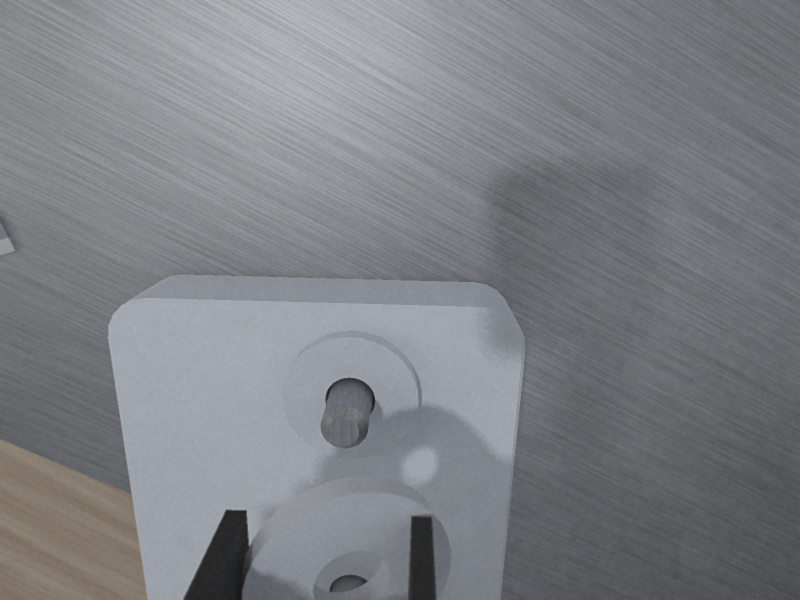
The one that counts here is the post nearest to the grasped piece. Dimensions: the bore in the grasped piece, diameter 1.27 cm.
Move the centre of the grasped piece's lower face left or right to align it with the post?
left

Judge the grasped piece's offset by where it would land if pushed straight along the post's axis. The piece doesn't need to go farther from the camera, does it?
No, it doesn't.

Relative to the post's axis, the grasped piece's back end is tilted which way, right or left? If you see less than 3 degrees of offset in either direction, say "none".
right

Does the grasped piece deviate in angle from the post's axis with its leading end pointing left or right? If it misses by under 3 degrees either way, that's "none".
left
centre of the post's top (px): [343, 432]
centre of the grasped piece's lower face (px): [346, 562]
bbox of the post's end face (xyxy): [327, 418, 359, 445]
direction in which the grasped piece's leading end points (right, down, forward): [-0.29, -0.31, 0.91]

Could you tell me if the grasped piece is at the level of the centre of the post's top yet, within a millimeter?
no
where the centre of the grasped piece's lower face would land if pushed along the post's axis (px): [363, 448]
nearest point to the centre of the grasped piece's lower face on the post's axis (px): [319, 541]
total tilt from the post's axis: 18 degrees
